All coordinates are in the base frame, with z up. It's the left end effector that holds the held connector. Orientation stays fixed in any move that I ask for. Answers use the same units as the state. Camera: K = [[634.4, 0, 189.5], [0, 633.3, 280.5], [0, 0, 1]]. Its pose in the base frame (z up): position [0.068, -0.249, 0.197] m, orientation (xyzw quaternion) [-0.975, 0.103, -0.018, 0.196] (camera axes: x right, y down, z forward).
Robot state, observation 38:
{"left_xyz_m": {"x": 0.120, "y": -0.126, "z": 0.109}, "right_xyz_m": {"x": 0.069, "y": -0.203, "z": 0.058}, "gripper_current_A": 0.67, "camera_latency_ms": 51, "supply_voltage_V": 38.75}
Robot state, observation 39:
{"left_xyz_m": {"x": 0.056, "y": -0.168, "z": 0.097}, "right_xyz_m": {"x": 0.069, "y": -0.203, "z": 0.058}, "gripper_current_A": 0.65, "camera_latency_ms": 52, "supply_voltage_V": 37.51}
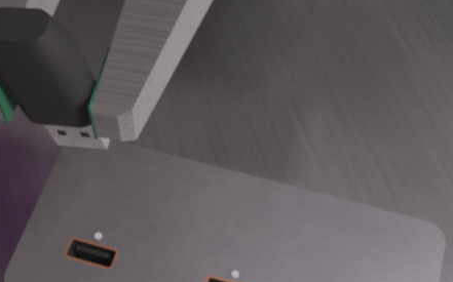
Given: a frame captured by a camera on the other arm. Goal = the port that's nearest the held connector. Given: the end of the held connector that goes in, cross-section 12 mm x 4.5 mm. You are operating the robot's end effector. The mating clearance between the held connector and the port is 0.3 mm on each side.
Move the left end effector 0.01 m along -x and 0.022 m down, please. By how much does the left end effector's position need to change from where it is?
{"x": -0.010, "y": 0.000, "z": -0.022}

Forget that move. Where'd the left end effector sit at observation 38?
{"x": 0.120, "y": -0.126, "z": 0.109}

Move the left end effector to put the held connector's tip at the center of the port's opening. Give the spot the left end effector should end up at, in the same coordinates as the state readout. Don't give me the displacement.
{"x": 0.050, "y": -0.178, "z": 0.060}
